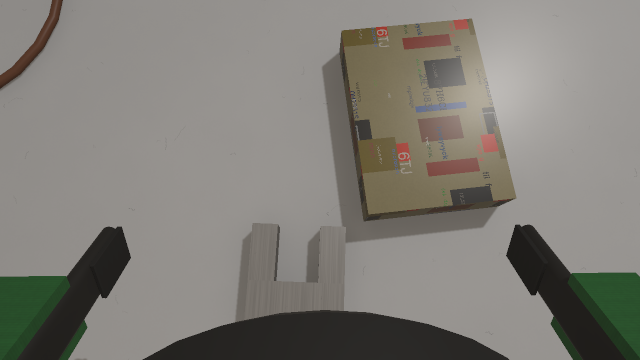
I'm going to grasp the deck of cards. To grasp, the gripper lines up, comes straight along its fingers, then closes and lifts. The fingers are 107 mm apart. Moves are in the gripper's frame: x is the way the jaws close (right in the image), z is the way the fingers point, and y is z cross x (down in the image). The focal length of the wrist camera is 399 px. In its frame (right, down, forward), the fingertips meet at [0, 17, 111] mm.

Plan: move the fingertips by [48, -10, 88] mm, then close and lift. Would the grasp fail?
No
